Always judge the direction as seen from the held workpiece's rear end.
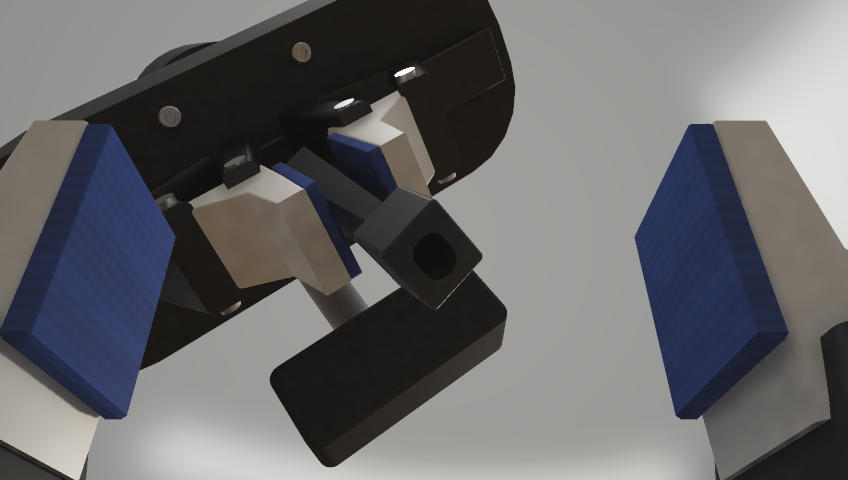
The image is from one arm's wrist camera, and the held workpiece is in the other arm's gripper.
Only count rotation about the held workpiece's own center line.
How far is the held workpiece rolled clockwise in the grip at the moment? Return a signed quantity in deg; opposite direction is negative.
17

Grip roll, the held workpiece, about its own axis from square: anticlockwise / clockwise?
Clockwise
